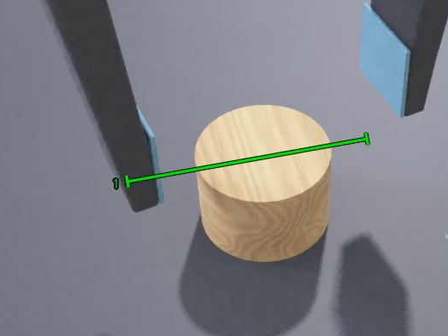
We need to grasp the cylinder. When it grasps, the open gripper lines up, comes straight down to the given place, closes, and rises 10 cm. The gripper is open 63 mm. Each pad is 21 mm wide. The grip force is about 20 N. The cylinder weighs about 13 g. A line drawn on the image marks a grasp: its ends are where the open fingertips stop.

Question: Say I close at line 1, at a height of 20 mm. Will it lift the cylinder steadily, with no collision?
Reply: Yes.
